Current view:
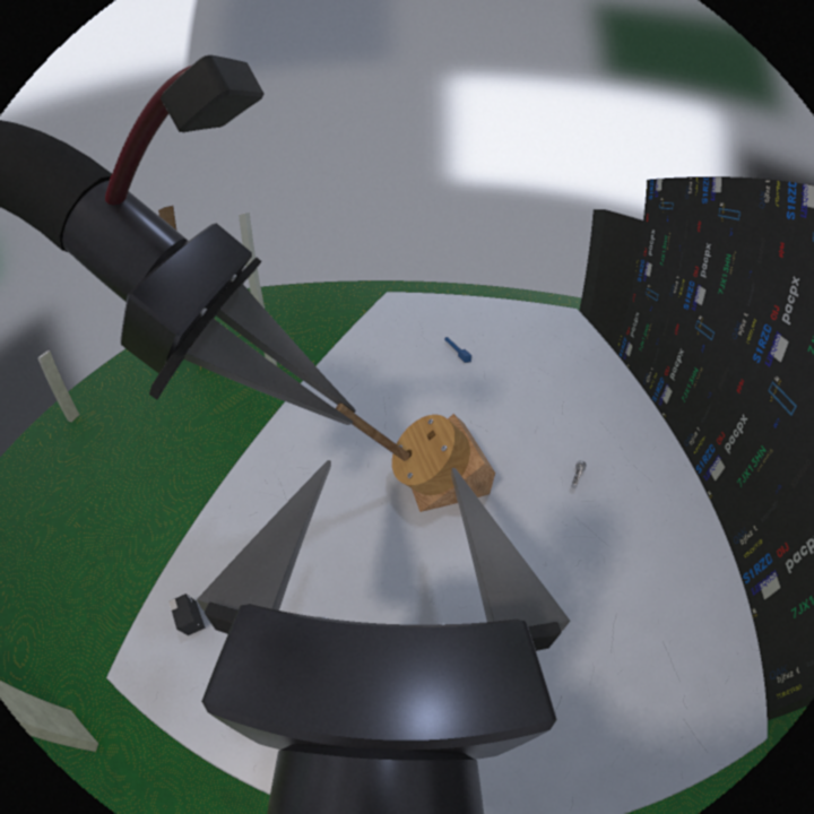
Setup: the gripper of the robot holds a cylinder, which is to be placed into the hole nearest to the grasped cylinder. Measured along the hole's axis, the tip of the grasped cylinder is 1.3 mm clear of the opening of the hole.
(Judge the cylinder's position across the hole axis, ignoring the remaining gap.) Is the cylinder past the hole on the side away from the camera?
No

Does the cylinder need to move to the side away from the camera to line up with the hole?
Yes

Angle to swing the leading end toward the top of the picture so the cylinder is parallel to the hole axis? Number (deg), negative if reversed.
+1

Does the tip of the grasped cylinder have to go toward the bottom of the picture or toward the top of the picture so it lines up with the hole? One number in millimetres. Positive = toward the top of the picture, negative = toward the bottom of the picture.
+3

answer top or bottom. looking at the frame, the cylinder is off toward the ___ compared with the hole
bottom

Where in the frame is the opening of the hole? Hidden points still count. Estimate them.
(408, 454)

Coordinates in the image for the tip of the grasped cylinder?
(406, 457)

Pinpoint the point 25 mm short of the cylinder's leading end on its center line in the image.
(386, 443)

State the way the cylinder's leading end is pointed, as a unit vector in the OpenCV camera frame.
[0.63, 0.54, 0.55]

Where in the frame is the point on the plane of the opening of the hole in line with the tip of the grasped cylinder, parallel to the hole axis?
(407, 458)

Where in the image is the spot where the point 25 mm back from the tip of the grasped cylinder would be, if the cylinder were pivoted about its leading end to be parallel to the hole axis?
(386, 443)
